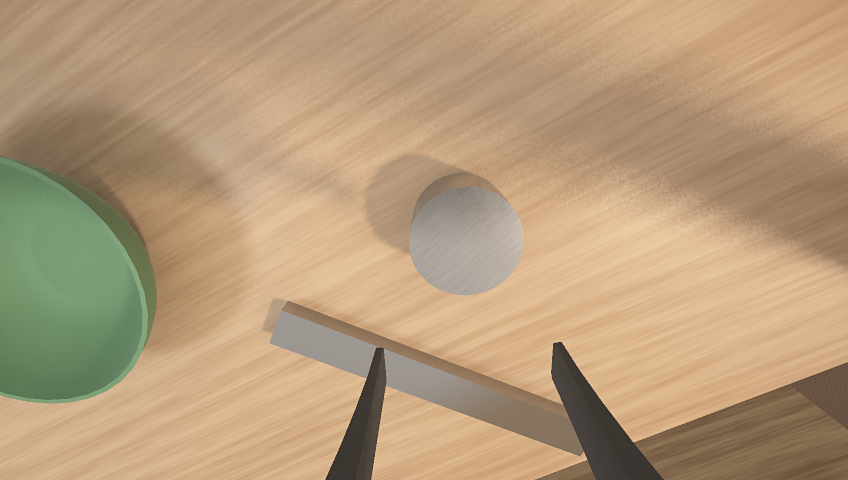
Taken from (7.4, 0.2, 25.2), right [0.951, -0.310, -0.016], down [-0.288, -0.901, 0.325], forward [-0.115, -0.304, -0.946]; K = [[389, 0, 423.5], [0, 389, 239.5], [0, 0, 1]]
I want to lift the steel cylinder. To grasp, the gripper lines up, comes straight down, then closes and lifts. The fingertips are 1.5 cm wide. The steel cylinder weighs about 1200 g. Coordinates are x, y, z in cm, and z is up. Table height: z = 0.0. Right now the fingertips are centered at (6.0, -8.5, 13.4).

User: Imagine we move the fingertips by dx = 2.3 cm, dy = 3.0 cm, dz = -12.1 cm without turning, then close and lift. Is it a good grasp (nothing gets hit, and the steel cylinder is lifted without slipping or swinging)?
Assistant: No

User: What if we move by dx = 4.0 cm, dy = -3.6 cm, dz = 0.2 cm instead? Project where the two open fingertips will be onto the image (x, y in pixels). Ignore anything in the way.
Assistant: (517, 415) and (680, 411)

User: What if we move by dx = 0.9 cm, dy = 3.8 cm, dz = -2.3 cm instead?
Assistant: (379, 241) and (536, 235)

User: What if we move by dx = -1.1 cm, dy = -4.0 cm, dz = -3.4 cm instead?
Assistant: (400, 392) and (526, 389)

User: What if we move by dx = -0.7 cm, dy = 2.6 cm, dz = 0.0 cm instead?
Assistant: (340, 307) and (515, 301)

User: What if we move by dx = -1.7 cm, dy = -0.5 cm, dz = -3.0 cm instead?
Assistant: (360, 340) and (495, 336)

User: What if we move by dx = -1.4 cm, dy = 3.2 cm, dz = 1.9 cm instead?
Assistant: (297, 328) and (501, 322)

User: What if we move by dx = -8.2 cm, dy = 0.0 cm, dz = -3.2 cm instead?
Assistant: (227, 363) and (355, 360)

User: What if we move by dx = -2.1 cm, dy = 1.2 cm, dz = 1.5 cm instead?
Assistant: (306, 378) and (492, 373)
